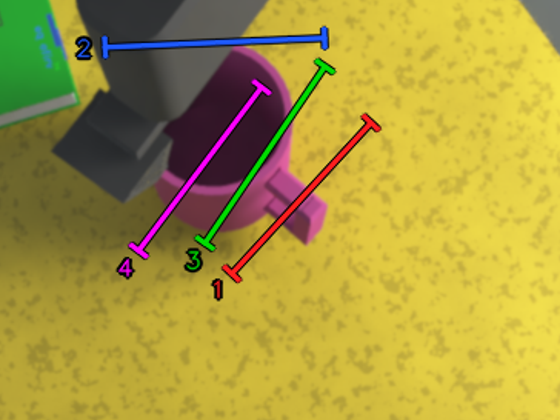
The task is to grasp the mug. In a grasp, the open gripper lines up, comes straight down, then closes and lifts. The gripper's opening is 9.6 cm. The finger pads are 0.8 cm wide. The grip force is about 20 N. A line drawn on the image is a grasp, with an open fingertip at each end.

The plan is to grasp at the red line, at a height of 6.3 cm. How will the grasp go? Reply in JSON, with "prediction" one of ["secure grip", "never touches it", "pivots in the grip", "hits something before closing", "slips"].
{"prediction": "secure grip"}
